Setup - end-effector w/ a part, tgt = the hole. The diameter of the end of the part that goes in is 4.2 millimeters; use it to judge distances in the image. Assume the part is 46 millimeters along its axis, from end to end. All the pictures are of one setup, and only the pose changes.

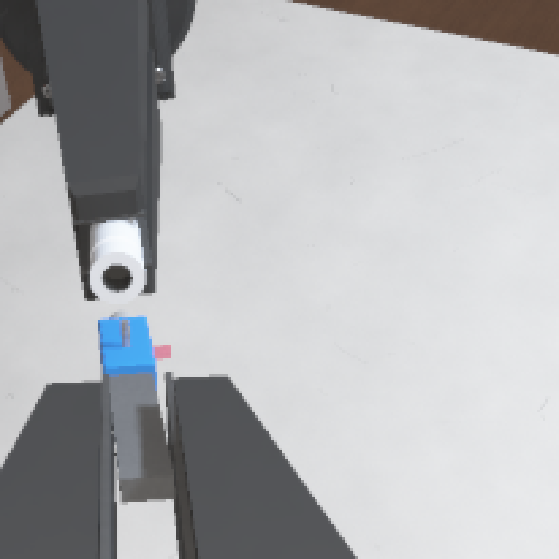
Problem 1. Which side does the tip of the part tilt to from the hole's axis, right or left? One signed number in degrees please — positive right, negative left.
-2.4
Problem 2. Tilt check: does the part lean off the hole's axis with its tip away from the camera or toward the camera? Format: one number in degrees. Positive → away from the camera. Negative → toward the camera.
0.5
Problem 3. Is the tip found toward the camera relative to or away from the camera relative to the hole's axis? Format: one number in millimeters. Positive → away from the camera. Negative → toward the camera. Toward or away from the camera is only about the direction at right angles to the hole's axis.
4
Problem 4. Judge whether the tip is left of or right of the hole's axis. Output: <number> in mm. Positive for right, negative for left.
0
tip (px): [121, 322]

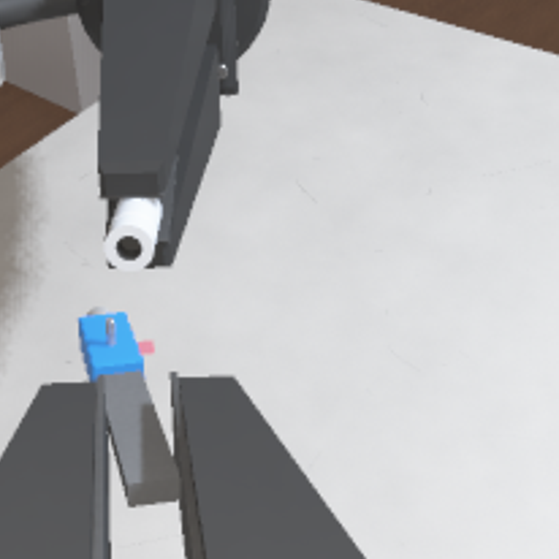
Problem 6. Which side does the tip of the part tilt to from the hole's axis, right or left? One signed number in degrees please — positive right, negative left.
-14.8
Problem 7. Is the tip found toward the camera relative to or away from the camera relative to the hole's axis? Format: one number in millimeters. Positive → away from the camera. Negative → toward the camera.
0
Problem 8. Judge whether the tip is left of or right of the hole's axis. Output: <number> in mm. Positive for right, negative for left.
-2
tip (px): [99, 318]

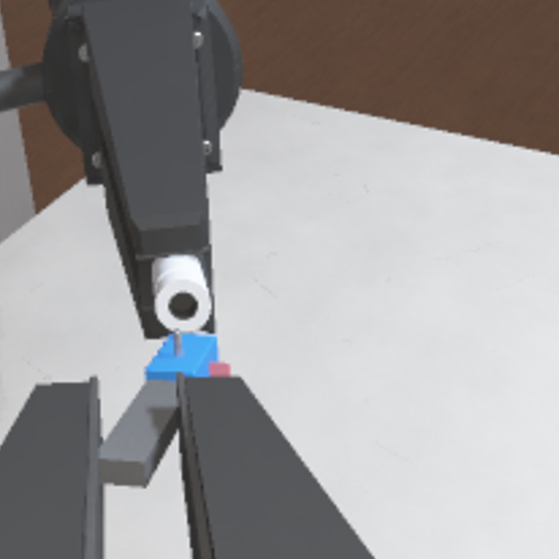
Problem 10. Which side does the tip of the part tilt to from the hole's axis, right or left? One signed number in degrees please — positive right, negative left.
15.7
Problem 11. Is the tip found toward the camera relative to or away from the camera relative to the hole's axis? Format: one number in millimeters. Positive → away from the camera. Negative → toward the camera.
3
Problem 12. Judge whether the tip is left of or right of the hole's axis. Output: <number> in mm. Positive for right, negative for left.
1
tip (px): [200, 342]

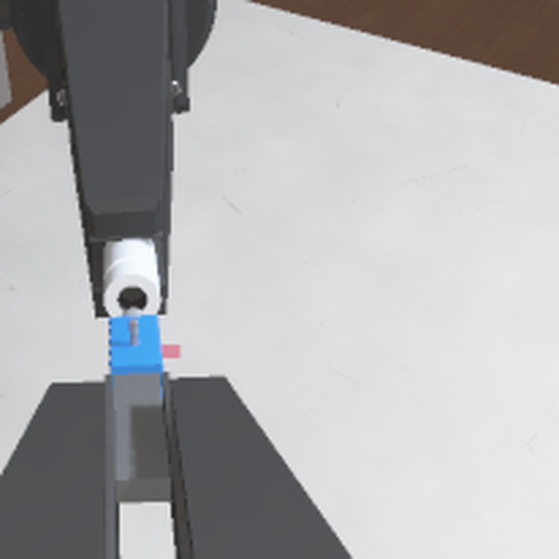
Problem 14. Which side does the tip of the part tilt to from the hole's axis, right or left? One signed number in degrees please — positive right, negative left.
0.0
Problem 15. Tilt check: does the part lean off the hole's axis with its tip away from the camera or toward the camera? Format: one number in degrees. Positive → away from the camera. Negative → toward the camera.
0.0
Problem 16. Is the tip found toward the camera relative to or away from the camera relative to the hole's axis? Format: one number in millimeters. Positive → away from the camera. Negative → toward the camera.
0
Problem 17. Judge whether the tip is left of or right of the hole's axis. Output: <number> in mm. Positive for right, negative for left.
0
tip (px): [133, 320]

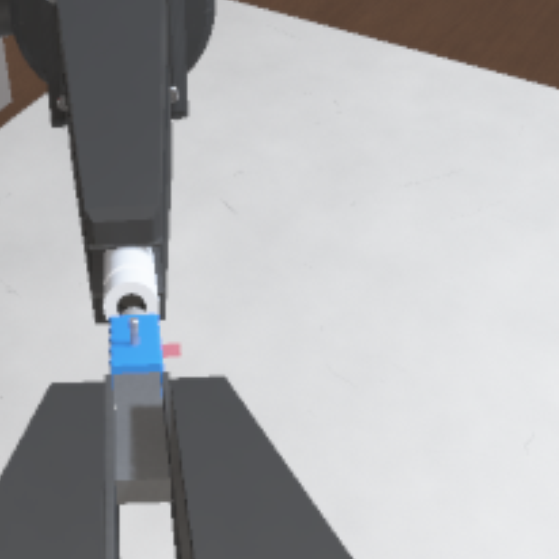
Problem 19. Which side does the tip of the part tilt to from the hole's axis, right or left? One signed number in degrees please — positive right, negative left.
0.1
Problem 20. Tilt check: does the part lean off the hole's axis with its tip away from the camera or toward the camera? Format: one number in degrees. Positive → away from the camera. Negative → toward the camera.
-0.4
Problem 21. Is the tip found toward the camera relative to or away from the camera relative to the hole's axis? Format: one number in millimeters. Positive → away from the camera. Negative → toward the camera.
-3
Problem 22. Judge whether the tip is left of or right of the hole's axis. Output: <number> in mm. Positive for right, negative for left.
0
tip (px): [133, 318]

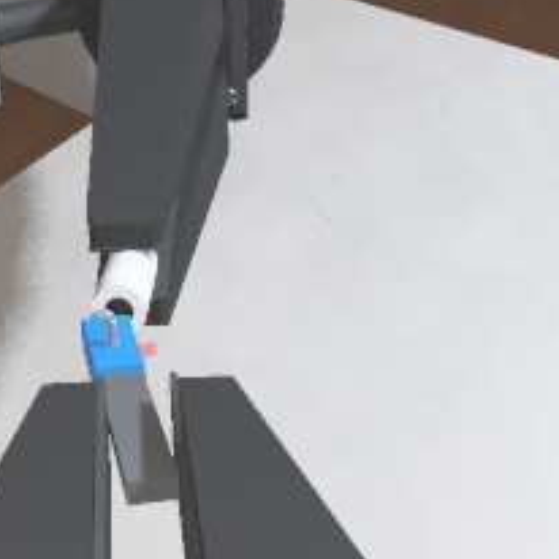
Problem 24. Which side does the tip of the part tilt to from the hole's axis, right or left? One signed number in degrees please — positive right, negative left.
-14.7
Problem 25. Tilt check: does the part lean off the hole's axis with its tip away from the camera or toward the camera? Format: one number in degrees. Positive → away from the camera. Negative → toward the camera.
4.6
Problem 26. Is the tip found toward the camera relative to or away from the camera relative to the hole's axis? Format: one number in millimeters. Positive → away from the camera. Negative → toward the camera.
-3
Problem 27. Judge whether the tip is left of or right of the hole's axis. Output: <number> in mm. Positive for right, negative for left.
-2
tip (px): [102, 320]

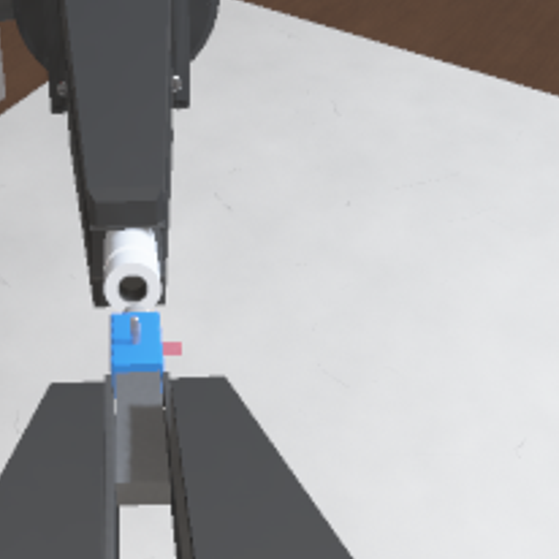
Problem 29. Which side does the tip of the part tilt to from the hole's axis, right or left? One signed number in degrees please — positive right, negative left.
0.4
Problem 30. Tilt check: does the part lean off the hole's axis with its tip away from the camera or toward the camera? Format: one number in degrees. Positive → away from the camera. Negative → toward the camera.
-1.3
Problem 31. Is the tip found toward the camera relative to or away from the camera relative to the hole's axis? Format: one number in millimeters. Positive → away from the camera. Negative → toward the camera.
1
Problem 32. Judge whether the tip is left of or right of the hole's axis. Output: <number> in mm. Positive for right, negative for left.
0
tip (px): [135, 315]

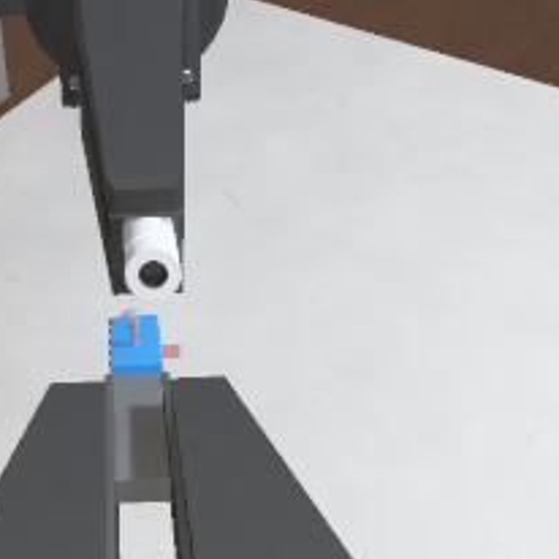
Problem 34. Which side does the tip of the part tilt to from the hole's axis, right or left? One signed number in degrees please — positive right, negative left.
0.0
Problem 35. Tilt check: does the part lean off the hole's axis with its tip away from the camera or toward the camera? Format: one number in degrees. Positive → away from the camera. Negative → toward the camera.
0.0
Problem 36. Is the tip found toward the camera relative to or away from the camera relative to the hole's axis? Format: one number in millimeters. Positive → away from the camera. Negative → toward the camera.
3
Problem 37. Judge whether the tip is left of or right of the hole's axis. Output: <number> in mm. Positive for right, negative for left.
-4
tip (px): [133, 320]
